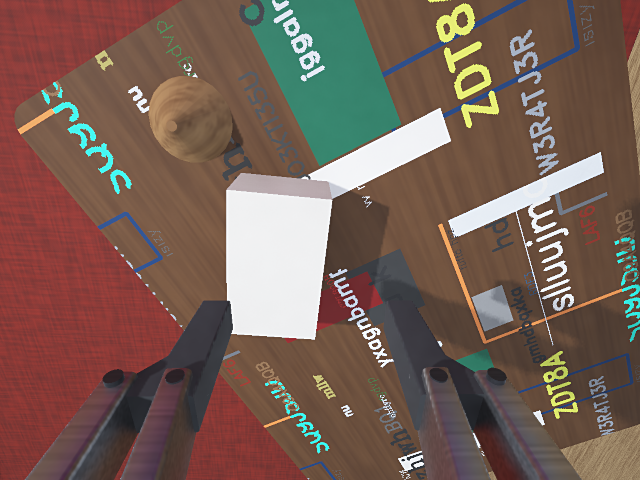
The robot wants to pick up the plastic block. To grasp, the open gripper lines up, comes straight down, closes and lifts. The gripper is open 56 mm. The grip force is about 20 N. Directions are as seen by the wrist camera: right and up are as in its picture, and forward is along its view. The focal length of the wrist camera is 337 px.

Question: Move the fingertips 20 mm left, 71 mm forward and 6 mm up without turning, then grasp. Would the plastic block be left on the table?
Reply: No

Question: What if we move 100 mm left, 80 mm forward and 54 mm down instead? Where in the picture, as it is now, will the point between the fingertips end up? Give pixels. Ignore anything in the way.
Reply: [147, 375]

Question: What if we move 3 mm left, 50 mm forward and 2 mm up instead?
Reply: [305, 290]

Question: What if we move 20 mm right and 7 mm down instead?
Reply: [363, 334]
